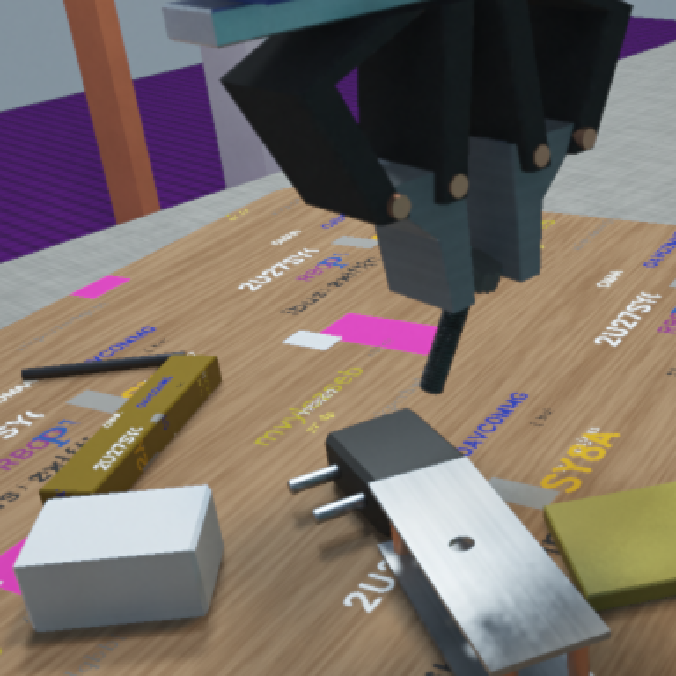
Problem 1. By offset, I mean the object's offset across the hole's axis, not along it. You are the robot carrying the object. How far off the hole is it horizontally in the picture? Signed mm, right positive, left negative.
-3.5 mm
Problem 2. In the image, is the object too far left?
Yes
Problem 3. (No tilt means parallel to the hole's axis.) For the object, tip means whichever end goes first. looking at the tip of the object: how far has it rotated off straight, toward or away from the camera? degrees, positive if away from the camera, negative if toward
+2.5°
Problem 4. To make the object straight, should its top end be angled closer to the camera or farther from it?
It should be angled farther from the camera.
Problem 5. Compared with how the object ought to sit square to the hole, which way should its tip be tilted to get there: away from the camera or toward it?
Toward it
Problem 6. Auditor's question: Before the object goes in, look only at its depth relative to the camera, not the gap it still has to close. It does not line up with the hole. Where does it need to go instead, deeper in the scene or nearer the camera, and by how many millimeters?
Nearer the camera, 5.4 mm
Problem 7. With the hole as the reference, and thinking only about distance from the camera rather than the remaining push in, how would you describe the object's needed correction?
Closer to the camera
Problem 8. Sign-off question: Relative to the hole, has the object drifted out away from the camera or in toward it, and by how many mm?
Out away from the camera, 5.4 mm
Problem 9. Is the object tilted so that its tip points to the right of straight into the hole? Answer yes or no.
no
